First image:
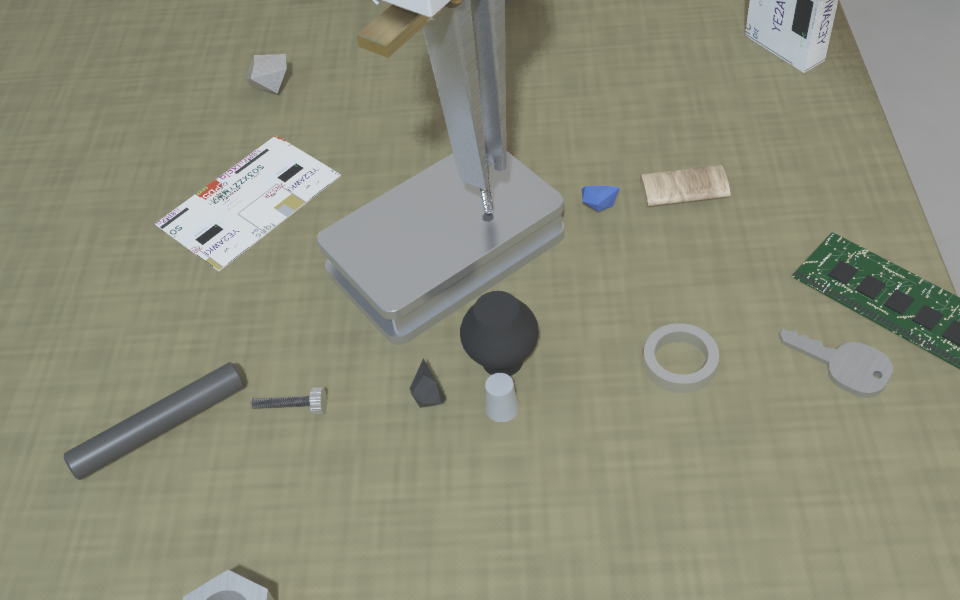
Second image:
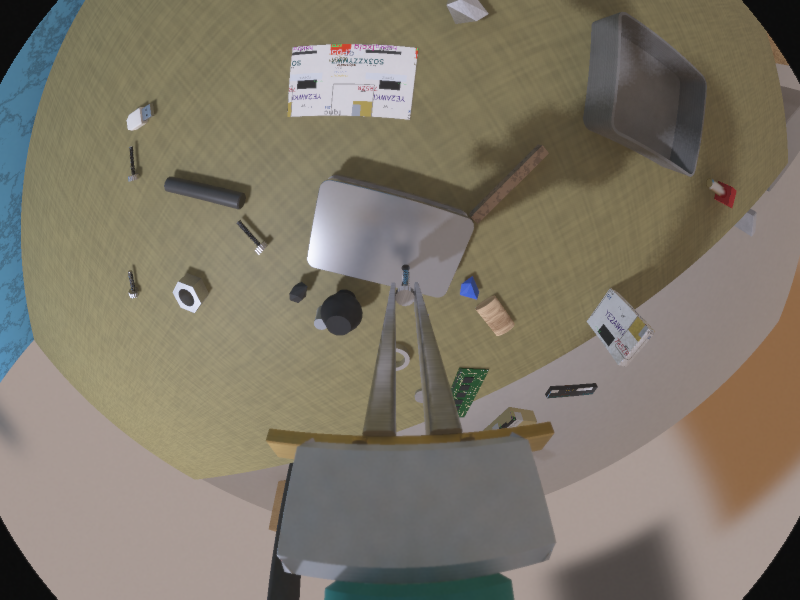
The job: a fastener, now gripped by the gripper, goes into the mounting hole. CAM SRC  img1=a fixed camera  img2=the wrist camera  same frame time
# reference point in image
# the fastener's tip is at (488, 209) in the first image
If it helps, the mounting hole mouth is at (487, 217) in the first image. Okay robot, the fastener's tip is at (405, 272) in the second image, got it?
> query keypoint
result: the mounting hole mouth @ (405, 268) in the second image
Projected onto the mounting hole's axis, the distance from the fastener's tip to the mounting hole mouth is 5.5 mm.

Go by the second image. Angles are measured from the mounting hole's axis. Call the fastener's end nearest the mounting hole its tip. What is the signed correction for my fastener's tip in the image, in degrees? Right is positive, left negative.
-3°

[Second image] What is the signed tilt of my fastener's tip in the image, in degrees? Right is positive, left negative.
3°

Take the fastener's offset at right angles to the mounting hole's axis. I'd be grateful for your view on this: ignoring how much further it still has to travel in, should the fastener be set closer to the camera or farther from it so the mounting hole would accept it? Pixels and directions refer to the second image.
closer

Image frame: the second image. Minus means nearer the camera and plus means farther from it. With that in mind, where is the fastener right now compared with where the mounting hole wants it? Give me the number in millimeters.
+1.0 mm
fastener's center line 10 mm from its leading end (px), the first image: (486, 195)
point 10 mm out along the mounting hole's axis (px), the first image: (486, 202)
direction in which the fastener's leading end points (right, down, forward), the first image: [0.11, 0.60, 0.79]
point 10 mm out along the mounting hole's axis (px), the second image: (406, 274)
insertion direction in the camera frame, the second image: [-0.01, -0.55, 0.83]
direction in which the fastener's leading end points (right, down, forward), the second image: [0.04, -0.55, 0.83]
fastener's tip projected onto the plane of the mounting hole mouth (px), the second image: (405, 269)
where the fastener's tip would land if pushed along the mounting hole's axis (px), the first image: (489, 217)
